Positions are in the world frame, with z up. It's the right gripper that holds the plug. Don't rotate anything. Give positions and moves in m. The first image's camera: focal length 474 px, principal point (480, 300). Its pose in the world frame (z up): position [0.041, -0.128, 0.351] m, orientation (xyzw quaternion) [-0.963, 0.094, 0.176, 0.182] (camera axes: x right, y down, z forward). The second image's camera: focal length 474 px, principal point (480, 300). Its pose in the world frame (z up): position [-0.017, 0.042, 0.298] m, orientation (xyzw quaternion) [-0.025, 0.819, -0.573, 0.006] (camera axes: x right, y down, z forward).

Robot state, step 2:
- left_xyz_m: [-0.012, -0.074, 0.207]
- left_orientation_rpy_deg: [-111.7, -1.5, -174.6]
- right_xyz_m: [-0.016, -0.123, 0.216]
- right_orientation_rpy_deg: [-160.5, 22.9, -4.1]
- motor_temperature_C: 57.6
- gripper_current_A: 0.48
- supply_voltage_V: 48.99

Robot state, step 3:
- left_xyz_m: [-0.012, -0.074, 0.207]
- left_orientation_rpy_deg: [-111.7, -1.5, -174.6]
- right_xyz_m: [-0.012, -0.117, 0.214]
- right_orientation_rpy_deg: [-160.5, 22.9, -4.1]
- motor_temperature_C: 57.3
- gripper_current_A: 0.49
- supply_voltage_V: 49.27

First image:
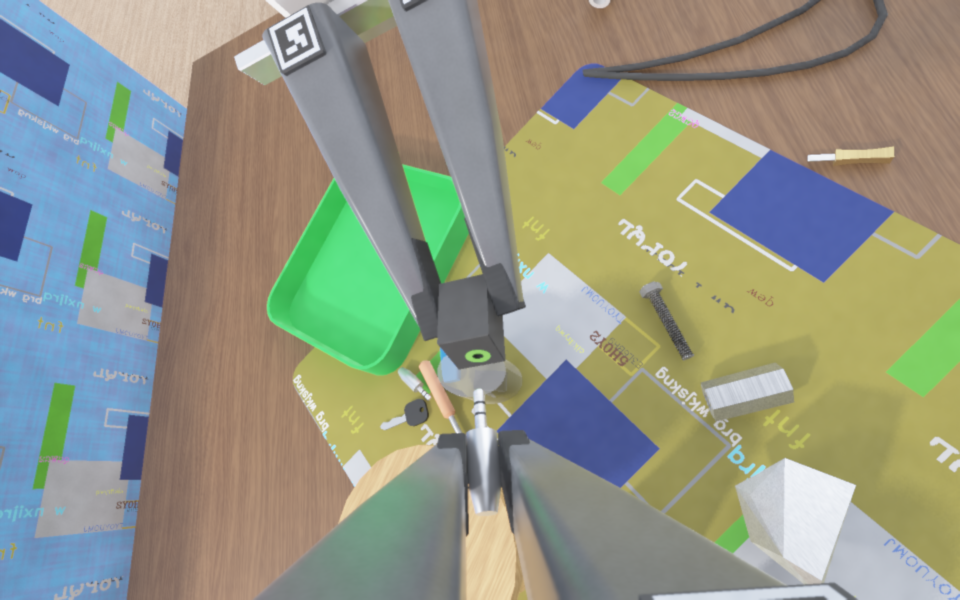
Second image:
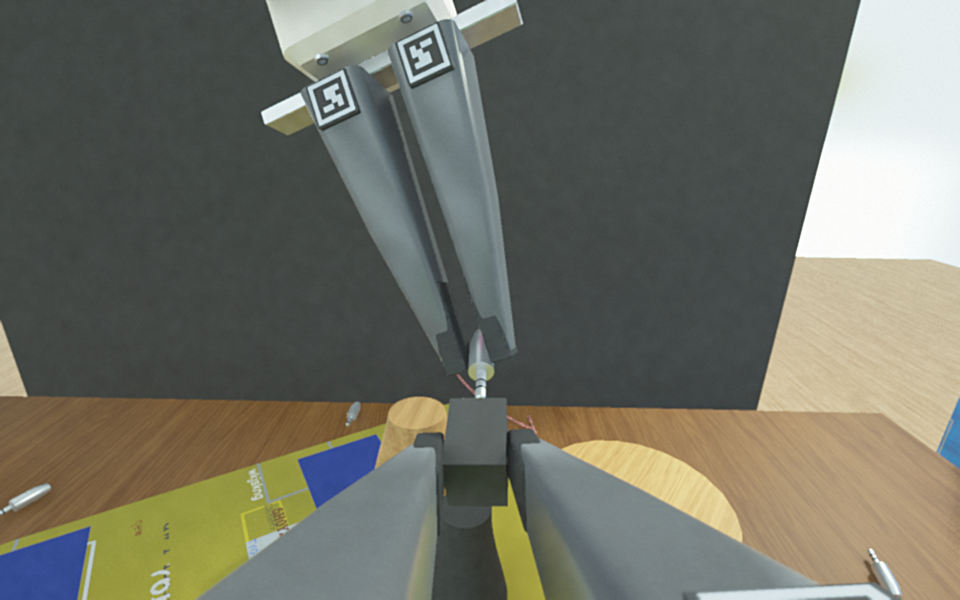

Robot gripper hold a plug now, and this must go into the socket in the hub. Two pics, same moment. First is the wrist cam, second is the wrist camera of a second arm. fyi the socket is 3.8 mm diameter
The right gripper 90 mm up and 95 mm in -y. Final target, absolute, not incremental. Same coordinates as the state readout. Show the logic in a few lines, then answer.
Now at [-0.012, -0.117, 0.214]
Move by [0.000, -0.095, 0.090]
x: -0.012 + 0.000 = -0.012
y: -0.117 - 0.095 = -0.212
z: 0.214 + 0.090 = 0.304
So: [-0.012, -0.212, 0.304]
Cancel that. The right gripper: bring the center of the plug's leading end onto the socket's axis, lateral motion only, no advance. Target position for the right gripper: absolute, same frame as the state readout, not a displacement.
[-0.012, -0.117, 0.215]
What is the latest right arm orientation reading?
[-160.5, 22.9, -4.1]
